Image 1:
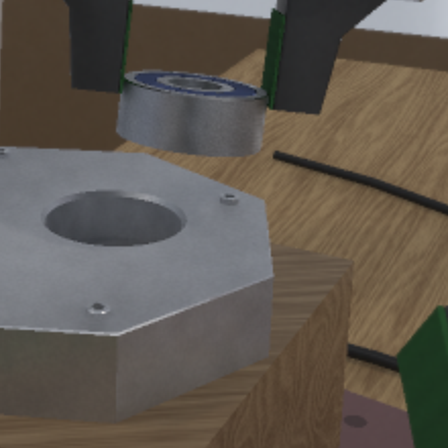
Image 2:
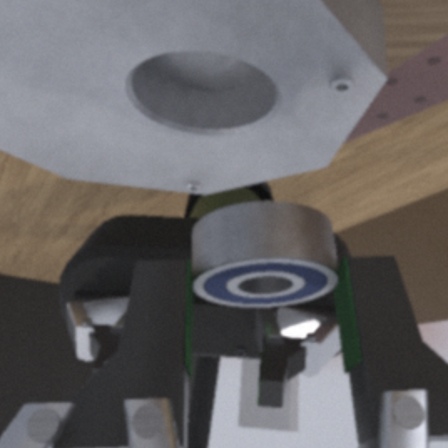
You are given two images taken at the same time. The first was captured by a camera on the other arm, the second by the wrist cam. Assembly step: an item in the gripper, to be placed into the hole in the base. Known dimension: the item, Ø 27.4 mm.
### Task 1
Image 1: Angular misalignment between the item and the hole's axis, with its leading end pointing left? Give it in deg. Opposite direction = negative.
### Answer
5

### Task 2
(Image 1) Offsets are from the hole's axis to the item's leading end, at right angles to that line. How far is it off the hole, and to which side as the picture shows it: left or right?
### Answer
14.2 mm to the right

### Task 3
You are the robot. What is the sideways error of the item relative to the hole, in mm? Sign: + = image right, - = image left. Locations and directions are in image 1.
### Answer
+14.2 mm

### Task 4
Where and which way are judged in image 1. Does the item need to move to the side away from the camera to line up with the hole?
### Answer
Yes

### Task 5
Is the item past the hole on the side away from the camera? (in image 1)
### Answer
No

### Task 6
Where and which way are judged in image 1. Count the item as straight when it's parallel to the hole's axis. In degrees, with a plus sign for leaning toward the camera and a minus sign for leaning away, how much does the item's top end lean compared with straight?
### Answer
-7°

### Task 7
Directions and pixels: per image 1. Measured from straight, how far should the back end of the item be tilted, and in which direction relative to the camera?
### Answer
7°, toward the camera
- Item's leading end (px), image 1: (188, 138)
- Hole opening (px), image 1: (113, 216)
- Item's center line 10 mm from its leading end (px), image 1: (194, 87)
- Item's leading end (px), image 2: (262, 233)
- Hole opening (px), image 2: (203, 98)
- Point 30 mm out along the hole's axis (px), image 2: (186, 250)
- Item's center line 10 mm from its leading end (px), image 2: (265, 282)
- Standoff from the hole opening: 21.5 mm
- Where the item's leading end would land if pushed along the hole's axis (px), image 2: (267, 136)
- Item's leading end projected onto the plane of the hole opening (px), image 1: (184, 244)

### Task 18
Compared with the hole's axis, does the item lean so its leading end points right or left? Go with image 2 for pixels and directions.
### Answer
Left

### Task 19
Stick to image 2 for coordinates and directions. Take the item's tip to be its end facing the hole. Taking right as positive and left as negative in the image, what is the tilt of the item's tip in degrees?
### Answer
-6°

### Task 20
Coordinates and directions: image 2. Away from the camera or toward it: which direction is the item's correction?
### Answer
Toward the camera.

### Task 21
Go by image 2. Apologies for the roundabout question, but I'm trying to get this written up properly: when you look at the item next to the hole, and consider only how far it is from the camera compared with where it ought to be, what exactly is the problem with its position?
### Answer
It's too far from the camera
